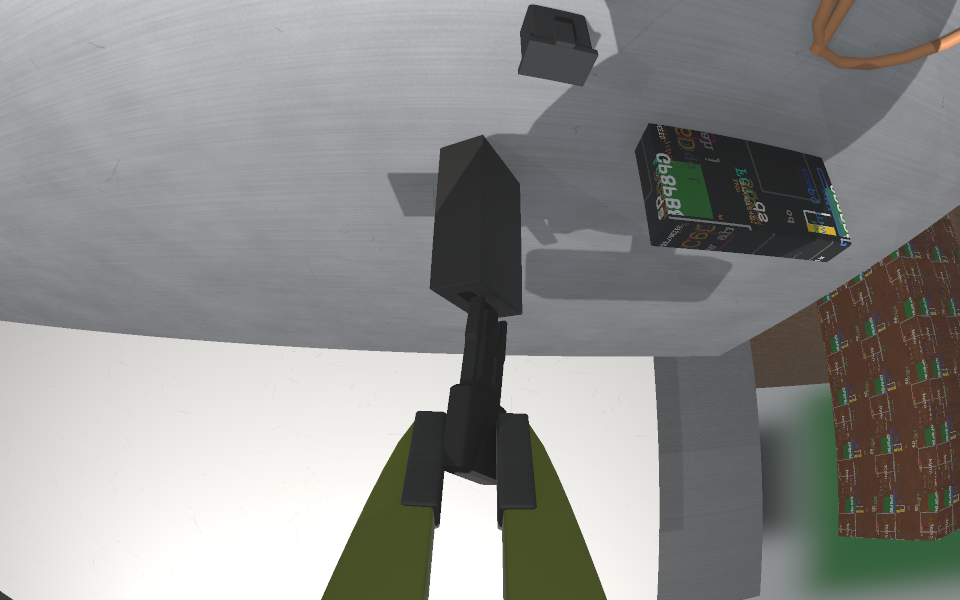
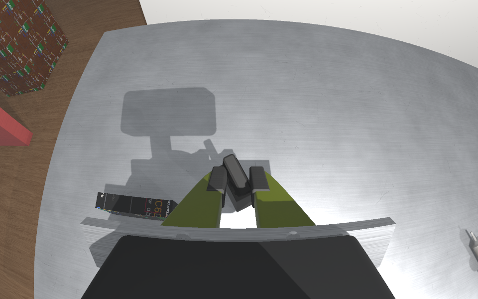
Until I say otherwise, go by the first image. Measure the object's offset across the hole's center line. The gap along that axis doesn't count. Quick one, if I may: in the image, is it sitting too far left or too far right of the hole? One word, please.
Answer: right
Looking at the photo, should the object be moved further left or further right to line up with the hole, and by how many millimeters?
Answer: Further left, 3.5 mm
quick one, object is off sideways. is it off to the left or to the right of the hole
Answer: to the right
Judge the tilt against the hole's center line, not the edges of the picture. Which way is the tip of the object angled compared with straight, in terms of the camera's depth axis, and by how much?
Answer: Away from the camera, 9.9°
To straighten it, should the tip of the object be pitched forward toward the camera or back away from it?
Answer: The tip should be pitched forward toward the camera.
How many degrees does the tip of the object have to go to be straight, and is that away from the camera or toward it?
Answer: 9.9°, toward the camera
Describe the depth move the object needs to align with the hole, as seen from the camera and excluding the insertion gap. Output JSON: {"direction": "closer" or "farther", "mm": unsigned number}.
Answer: {"direction": "farther", "mm": 4.5}
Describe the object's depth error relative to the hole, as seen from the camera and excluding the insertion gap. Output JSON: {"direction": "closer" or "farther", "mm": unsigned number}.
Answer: {"direction": "closer", "mm": 4.5}
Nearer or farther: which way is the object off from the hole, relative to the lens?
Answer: Nearer
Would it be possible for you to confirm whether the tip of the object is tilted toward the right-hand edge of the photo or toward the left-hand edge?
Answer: It is tilted toward the right-hand edge.
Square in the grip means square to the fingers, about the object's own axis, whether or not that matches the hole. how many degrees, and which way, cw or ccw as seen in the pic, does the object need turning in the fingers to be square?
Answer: 27.7° cw
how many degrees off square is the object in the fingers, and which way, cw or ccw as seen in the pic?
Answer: 27.7° ccw
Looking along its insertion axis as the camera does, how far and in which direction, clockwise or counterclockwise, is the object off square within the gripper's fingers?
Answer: It's 27.7° counterclockwise off square in the fingers.
